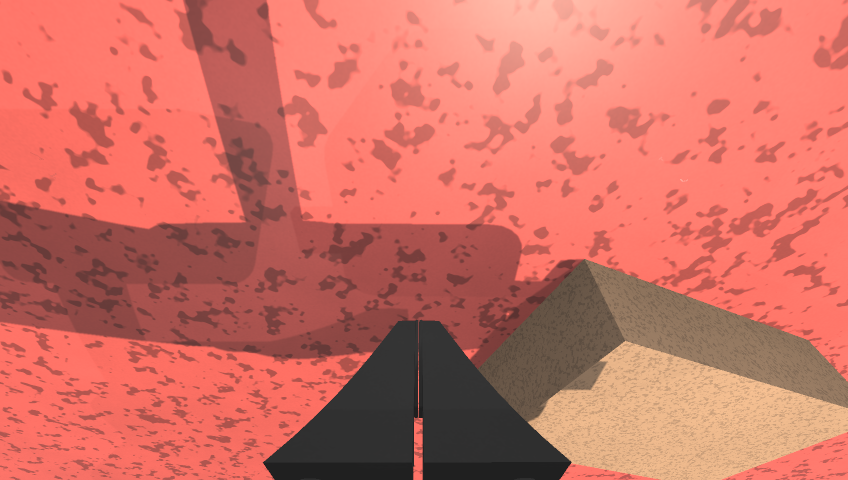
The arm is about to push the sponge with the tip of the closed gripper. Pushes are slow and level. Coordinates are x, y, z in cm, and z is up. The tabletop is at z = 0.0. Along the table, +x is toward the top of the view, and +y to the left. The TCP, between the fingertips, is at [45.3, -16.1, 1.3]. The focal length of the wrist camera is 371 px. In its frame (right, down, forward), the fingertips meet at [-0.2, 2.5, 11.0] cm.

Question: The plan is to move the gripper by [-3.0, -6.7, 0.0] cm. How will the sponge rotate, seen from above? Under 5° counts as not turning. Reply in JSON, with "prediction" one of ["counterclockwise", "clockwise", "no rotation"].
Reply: {"prediction": "no rotation"}

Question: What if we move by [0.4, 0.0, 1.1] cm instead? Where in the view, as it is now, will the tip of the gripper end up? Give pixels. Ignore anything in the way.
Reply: [418, 352]

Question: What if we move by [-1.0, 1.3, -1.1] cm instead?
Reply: [380, 319]

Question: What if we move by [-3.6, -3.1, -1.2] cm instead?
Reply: [499, 358]
